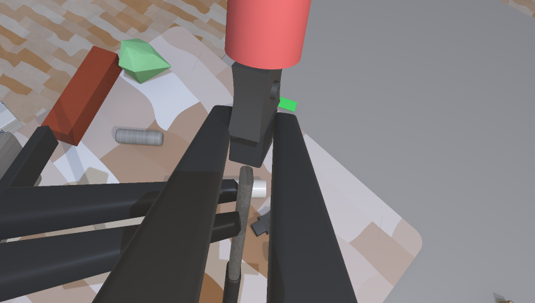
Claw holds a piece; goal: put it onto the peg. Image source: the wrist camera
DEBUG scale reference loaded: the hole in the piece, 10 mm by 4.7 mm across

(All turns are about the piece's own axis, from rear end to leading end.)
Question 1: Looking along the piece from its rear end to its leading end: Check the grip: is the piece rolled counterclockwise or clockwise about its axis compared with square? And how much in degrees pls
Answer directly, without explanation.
clockwise, 13°
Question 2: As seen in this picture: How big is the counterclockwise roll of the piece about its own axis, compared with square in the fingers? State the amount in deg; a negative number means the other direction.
-13
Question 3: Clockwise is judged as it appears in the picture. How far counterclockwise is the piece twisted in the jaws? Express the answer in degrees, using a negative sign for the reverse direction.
-13
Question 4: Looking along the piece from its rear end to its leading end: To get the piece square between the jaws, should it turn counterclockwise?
yes
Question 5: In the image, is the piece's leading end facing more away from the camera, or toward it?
away
